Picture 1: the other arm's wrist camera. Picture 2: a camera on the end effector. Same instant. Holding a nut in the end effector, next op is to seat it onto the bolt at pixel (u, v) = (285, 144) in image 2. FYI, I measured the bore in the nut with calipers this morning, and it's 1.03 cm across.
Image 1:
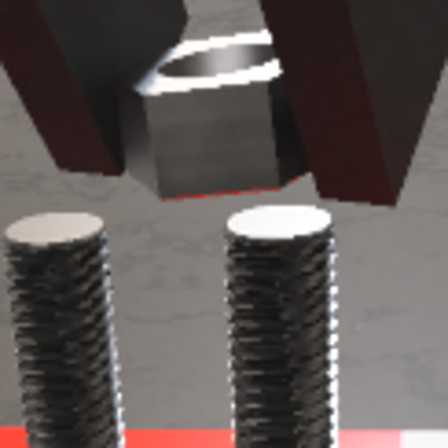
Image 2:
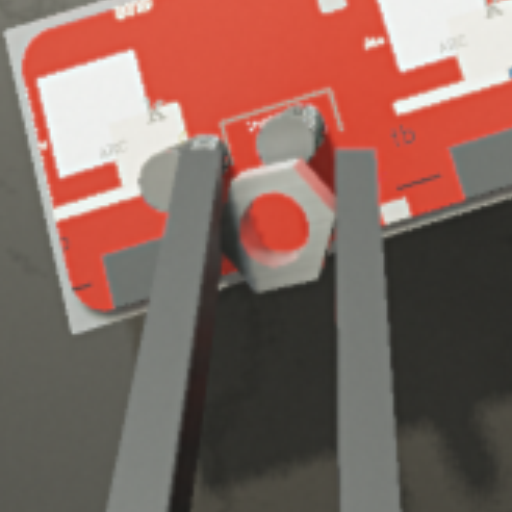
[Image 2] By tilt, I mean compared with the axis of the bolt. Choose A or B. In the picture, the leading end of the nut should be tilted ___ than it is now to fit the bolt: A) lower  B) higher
A
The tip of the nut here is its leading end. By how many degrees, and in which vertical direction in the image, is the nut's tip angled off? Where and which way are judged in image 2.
3° up
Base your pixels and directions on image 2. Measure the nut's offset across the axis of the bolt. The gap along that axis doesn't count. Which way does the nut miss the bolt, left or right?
right
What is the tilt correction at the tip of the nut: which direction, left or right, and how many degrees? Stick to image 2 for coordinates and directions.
Left, 4°
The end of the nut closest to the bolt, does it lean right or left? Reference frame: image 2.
It leans right.
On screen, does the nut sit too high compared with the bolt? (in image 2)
No
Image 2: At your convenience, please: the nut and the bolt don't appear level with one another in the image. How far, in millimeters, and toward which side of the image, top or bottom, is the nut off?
Toward the bottom, 10.2 mm
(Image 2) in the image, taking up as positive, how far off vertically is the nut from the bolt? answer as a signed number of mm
-10.2 mm
